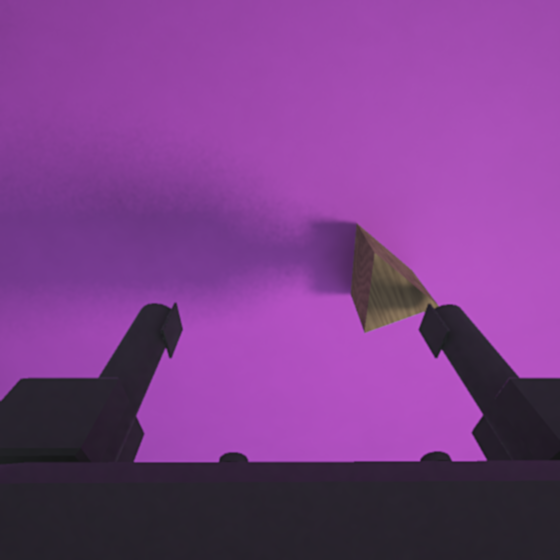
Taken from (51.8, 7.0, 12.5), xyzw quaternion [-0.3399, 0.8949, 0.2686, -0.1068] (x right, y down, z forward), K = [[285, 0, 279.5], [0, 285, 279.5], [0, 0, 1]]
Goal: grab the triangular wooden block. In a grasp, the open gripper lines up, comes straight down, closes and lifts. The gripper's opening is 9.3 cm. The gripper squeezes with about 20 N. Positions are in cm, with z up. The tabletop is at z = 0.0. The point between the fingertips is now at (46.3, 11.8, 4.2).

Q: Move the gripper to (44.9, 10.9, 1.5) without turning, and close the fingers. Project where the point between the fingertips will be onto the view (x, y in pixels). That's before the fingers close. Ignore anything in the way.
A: (332, 283)

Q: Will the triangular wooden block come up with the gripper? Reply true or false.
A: true
